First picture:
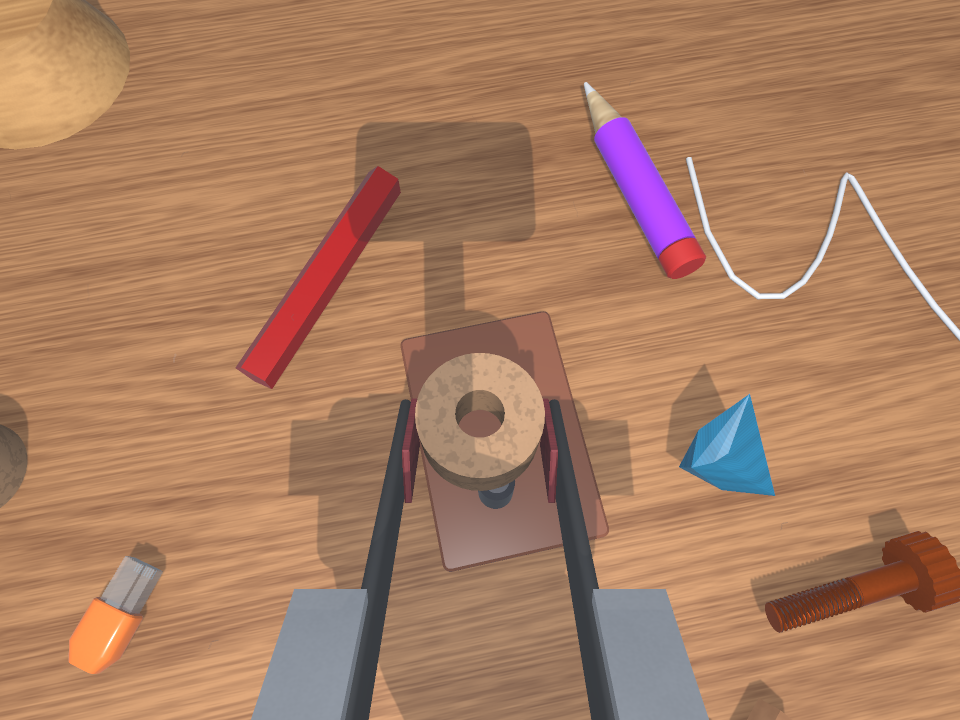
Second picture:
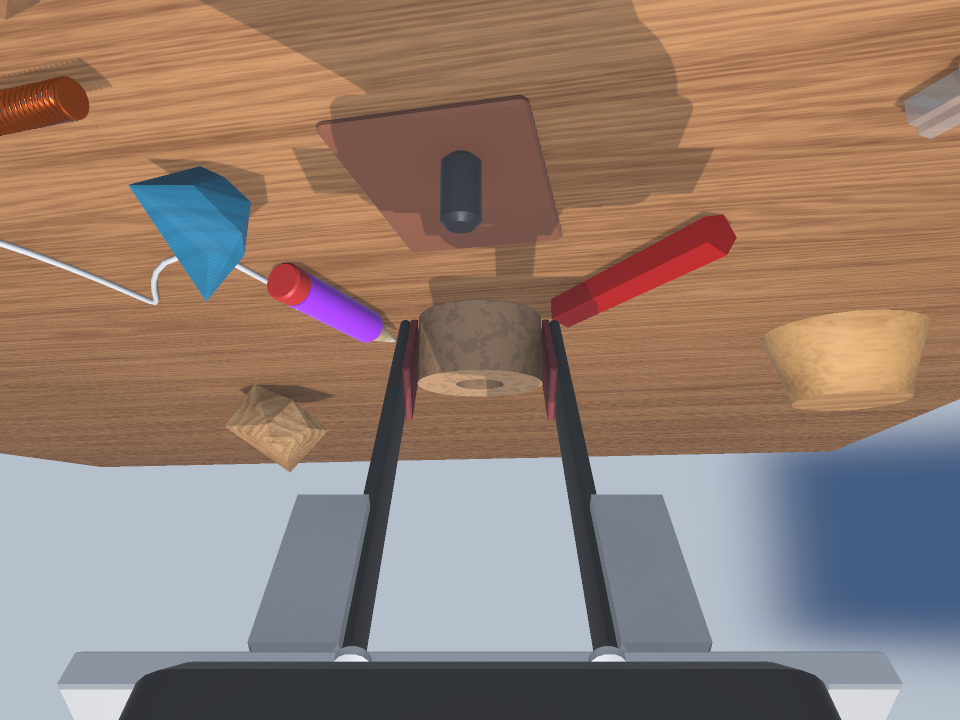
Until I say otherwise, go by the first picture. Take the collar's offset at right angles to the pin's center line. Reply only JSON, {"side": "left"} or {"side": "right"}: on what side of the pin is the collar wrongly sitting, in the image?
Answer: {"side": "left"}
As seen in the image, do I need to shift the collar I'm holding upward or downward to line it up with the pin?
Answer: downward
